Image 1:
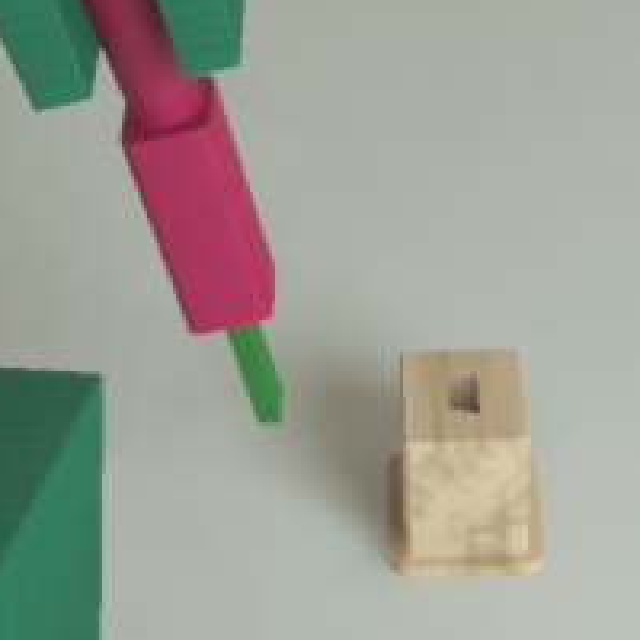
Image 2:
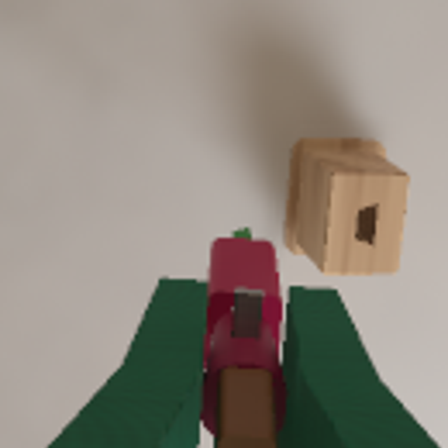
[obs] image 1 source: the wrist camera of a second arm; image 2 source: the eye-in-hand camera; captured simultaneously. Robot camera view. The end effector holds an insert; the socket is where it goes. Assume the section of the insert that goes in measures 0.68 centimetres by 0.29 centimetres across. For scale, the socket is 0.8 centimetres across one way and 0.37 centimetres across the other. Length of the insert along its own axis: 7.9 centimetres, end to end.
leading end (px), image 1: [270, 410]
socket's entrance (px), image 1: [463, 394]
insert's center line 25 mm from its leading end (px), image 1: [211, 238]
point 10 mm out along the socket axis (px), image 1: [462, 326]
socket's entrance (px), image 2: [366, 224]
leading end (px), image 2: [240, 244]
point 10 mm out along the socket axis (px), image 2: [385, 241]
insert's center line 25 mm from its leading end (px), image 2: [241, 293]
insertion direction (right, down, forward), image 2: [-0.20, -0.34, 0.92]
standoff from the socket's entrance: 0.09 cm
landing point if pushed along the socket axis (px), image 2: [239, 243]
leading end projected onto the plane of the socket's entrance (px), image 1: [271, 416]
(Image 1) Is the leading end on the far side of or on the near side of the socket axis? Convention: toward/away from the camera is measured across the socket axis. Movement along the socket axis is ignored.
near side
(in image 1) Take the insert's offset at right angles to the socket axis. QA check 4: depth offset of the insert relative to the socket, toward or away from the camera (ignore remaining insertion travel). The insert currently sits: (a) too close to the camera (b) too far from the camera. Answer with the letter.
a
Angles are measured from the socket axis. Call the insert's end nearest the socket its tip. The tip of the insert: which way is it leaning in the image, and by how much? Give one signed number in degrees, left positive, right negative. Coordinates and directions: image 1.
-13°
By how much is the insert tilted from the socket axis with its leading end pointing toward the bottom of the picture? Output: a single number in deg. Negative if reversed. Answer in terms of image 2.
1
